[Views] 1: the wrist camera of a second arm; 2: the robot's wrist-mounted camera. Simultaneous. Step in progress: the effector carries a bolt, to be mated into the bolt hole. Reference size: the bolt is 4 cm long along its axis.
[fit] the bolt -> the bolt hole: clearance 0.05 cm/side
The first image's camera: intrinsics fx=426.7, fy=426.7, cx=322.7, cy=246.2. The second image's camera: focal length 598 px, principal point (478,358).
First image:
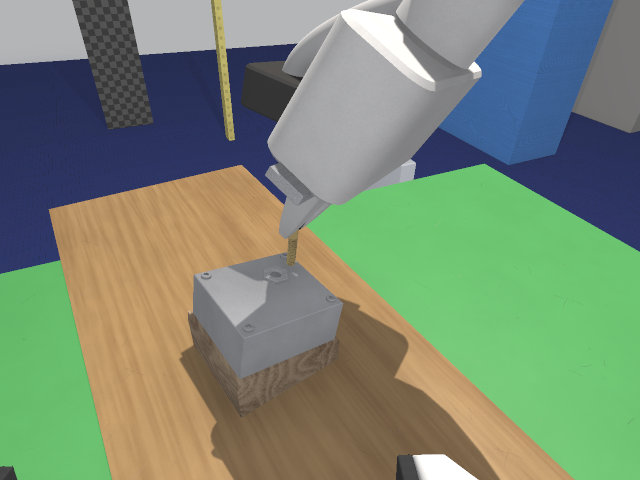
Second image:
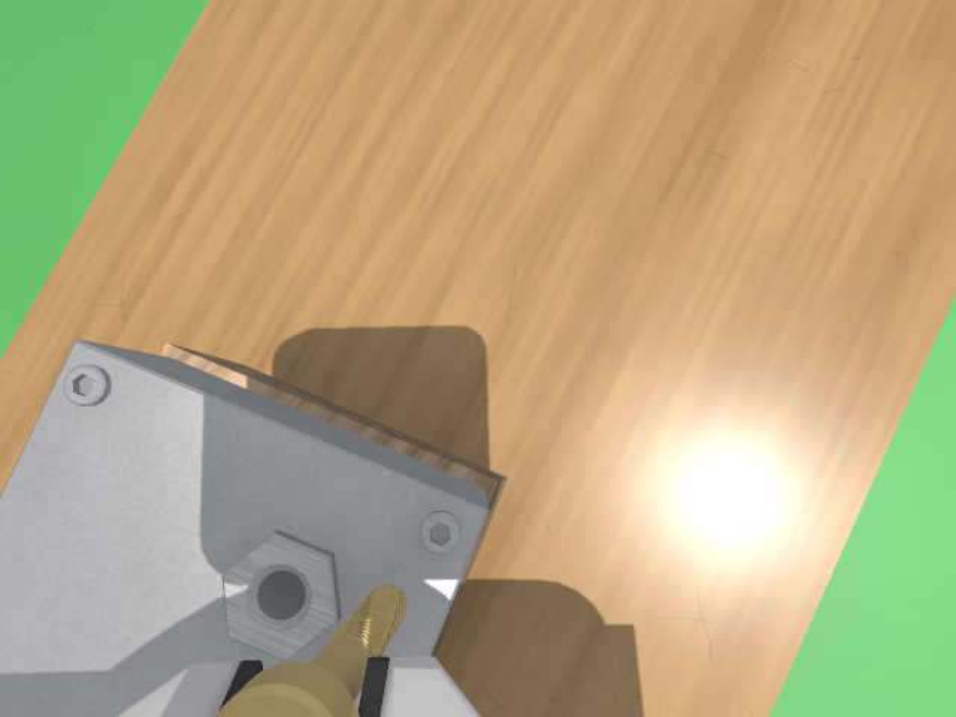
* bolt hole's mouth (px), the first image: (275,273)
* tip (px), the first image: (290,263)
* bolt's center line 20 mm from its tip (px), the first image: (293,238)
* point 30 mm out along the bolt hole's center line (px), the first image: (281,231)
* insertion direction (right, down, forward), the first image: [-0.17, 0.85, 0.50]
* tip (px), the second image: (387,604)
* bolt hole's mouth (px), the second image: (278,597)
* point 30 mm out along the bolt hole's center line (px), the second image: (176,695)
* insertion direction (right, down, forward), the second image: [-0.02, 0.10, 1.00]
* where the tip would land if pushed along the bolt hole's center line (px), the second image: (388,603)
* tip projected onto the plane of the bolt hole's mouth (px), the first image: (290,263)

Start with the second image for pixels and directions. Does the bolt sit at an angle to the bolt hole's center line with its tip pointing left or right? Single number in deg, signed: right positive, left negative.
5

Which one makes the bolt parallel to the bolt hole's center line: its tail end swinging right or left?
right

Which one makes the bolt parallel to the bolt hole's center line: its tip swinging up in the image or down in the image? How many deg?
0°

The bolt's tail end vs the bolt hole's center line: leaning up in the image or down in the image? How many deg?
0°

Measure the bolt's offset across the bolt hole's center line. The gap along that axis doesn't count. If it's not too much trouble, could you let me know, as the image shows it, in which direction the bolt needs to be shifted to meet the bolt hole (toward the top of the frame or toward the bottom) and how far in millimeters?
Toward the top of the frame, 0.9 mm

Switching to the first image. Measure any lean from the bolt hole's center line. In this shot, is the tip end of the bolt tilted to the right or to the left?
It's tilted to the right.

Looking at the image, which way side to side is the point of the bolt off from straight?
Right
